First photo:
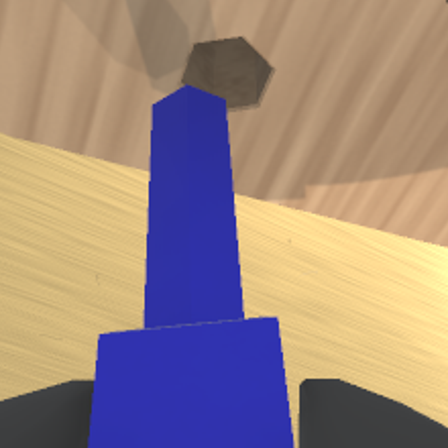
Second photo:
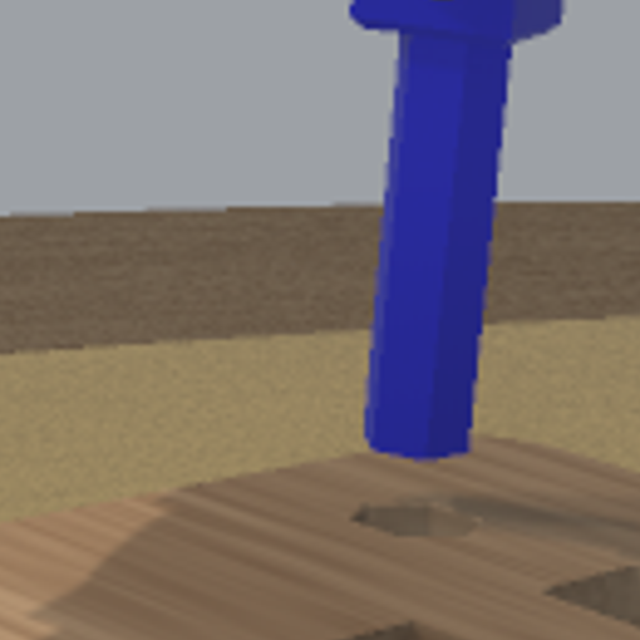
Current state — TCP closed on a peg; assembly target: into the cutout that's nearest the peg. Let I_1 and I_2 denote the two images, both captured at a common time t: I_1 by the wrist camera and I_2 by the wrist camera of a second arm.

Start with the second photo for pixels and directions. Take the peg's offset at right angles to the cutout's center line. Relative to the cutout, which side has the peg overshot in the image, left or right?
Left
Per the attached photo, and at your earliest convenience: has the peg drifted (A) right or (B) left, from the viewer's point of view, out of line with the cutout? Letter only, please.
B
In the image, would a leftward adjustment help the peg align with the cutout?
No
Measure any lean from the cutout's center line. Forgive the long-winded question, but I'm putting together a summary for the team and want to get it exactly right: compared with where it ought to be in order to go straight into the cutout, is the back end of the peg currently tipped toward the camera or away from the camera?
Toward
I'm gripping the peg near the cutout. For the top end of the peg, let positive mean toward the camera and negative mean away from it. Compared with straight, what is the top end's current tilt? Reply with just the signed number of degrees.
4
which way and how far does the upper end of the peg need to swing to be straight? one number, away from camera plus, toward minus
+4°
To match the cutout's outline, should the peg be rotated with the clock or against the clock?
with
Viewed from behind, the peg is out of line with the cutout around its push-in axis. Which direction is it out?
Counterclockwise
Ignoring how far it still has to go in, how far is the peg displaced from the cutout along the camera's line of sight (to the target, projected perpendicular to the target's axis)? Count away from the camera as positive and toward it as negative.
+5 mm
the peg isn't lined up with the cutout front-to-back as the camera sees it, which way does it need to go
forward, toward the camera
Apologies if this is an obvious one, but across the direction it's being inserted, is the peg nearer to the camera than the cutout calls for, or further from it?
further
